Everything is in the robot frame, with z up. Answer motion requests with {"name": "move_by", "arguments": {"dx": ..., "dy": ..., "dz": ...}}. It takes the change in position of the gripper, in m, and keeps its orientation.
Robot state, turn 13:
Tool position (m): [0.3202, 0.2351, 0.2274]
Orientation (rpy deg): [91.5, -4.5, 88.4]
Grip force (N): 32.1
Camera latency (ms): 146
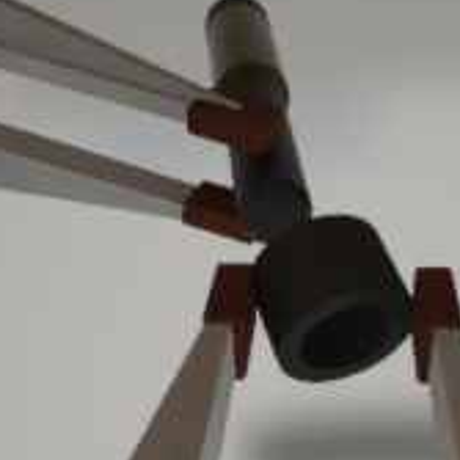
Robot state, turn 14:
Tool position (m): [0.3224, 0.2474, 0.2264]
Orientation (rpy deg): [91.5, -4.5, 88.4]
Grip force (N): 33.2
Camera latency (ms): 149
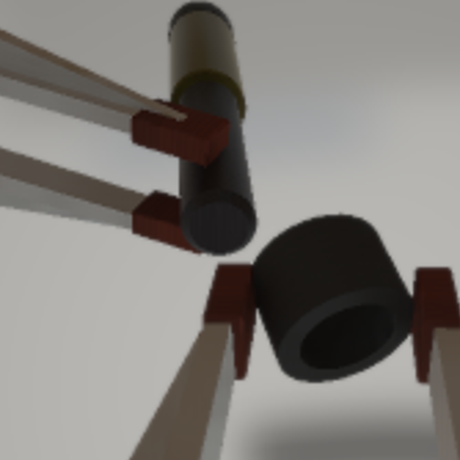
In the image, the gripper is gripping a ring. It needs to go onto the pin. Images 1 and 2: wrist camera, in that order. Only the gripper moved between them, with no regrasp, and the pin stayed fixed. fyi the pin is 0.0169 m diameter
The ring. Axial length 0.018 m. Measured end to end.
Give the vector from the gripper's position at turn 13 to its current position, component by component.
[0.0022, 0.0123, -0.0010]

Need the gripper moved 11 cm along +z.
{"name": "move_by", "arguments": {"dx": 0.0000, "dy": 0.0000, "dz": 0.1100}}
